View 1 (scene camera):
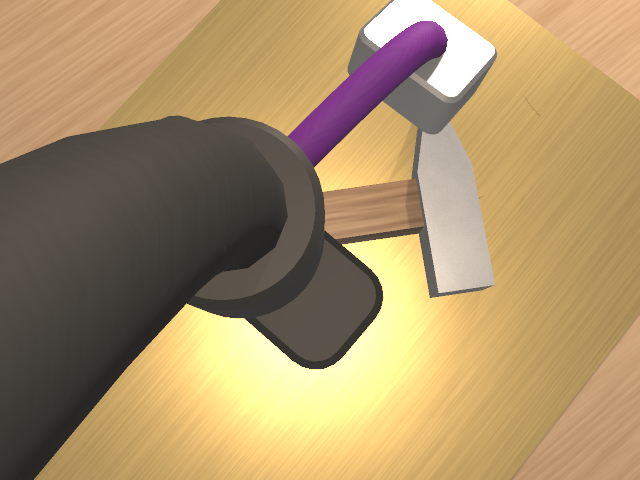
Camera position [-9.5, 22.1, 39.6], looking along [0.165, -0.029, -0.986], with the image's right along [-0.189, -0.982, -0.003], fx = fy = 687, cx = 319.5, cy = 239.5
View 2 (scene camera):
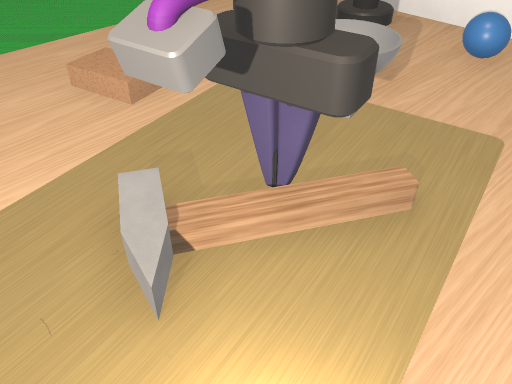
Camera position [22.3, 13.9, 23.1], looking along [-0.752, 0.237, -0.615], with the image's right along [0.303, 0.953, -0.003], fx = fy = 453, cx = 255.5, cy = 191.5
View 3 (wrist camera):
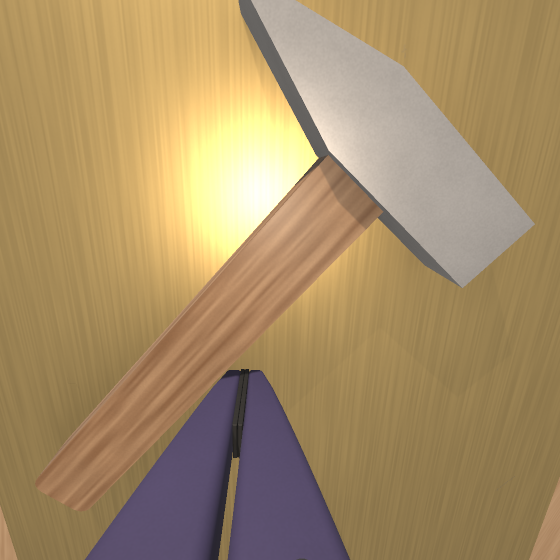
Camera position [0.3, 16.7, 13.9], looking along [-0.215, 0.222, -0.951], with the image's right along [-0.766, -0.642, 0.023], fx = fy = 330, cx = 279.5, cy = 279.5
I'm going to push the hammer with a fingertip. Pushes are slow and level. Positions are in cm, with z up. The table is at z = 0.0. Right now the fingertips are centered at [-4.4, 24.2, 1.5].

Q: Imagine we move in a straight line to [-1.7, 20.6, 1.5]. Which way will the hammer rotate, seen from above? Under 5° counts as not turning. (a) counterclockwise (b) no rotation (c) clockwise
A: c

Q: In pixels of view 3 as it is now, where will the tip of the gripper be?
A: [247, 283]

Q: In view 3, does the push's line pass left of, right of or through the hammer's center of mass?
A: Left of it
